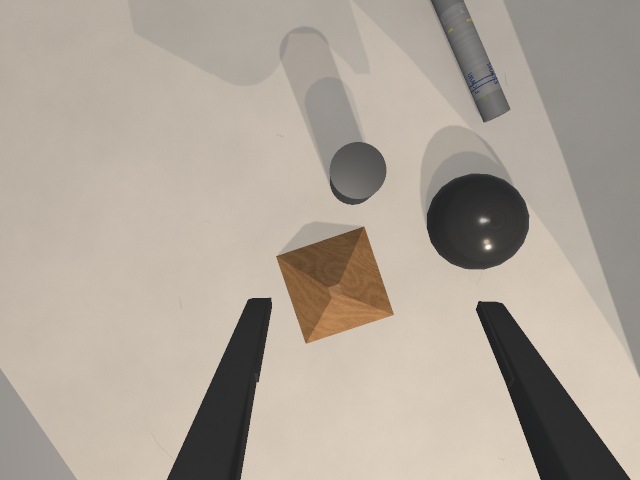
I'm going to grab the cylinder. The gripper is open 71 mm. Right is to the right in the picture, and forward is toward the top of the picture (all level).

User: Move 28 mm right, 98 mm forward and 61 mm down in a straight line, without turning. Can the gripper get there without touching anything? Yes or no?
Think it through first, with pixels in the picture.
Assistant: Path of the gripper's tip: (373, 303) to (416, 84)
Height above the table: 112 mm to 51 mm
Nothing is in the way.
Answer: Yes
